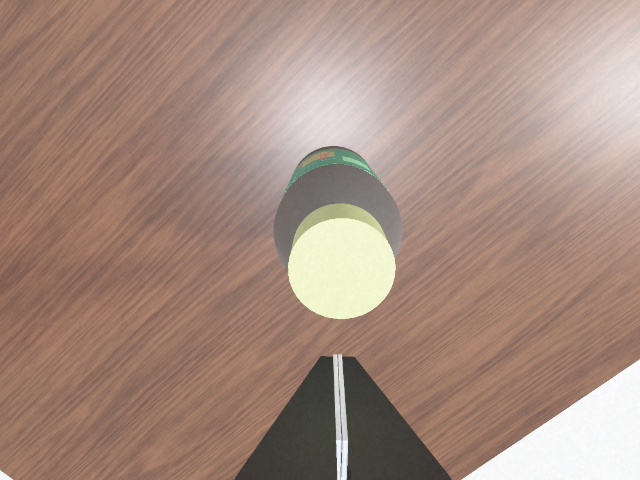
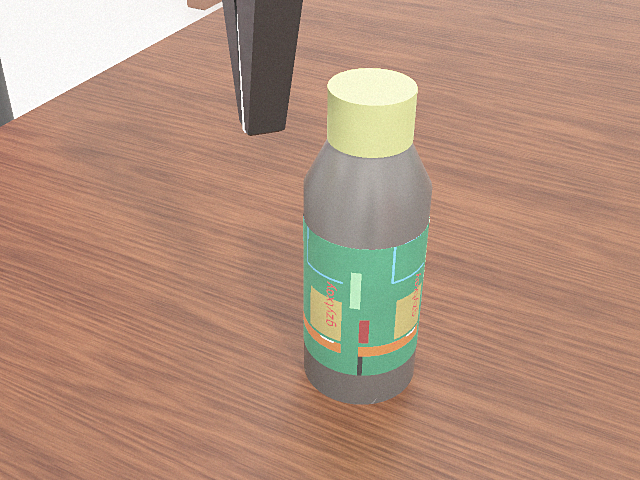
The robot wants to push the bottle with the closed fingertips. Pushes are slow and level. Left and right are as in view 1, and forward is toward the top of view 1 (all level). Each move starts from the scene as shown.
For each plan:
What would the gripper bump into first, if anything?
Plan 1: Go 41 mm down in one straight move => Nothing
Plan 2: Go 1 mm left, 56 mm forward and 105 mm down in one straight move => The bottle
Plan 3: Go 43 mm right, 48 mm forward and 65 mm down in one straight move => The bottle
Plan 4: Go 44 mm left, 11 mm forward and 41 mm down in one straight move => Nothing
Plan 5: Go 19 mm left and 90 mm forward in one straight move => The bottle
